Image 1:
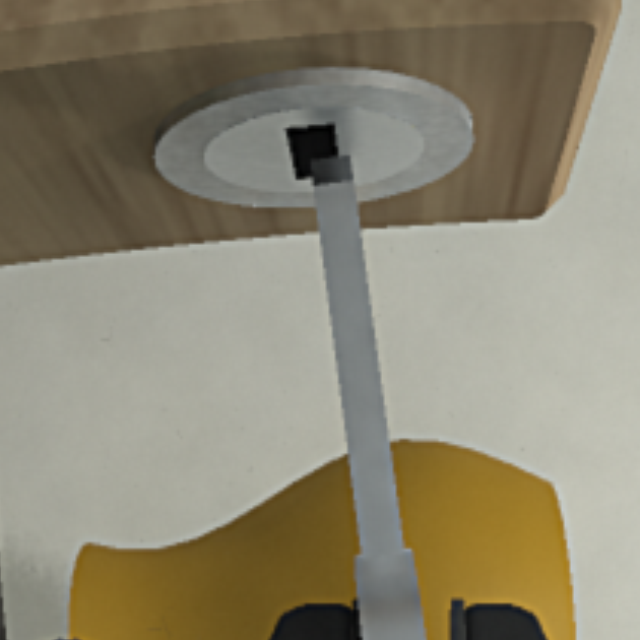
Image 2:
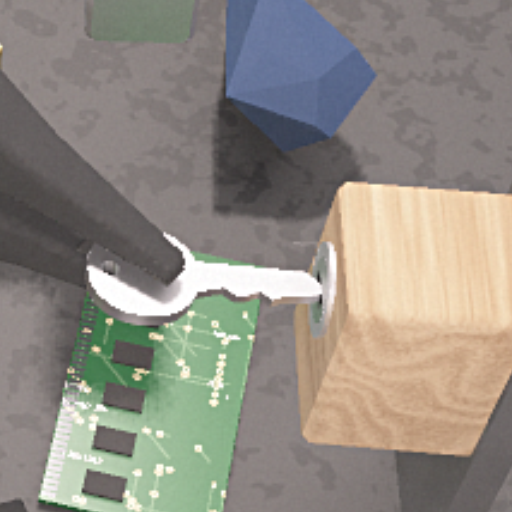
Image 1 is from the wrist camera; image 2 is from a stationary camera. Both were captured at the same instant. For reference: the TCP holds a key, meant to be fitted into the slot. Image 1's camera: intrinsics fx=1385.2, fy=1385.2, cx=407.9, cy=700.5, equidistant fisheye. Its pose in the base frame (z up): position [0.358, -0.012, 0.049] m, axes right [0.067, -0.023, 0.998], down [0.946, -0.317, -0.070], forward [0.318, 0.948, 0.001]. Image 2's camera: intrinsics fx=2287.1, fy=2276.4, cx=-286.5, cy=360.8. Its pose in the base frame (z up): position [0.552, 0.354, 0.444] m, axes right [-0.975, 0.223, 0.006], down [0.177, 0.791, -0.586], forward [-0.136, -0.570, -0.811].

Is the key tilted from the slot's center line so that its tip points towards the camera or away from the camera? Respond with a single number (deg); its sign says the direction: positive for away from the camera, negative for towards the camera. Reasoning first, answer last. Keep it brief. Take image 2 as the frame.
If it were straight, the key would be seen about 78° from end-on
It's seen about 74° from end-on
Its tail end leans 78 - 74 = 4° towards the camera, so its tip points away from the camera
Answer: 4
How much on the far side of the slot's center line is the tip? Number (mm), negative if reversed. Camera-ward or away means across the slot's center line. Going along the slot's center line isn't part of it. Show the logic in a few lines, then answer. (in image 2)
Image 2: tip at (319, 293), slot at (319, 289)
Image 1: tip at (331, 164), slot at (314, 152)
Let g be the gap along the axis, d the offset away from image 2's camera, and s the offset downward in image 2
s ≈ 0.7 mm
In image 2 it looks -0.1 mm out along the axis: 0.98 g + 0.2 d = -0.1
In image 1 it looks 1.1 mm across the axis (right is positive): -0.81 d - 0.59 s = 1.1
Solving: g = 0.3 mm, d = -1.9 mm
Answer: -1.9
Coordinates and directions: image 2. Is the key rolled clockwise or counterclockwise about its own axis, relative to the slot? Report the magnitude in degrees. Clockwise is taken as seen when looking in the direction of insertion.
0°
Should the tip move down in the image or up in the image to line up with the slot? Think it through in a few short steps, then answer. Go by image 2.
Tip at (319, 293), slot at (319, 289)
Gap along the axis ≈ 0.3 mm
Pushed straight in, it lands at (321, 293)
Its miss has a component of 3.2 px down in the image
Scale that way ≈ 4.53 px/mm
Offset = 3.2 / 4.53 = 0.7 mm
Answer: Up
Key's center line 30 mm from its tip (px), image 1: (388, 593)
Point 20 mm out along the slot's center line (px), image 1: (332, 437)
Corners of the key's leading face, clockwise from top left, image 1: (310, 160), (350, 155), (351, 168), (313, 173)
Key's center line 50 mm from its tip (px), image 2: (93, 271)
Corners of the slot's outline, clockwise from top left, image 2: (319, 268), (322, 302), (319, 311), (316, 277)
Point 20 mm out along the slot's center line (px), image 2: (228, 282)
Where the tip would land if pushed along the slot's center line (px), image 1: (331, 160)
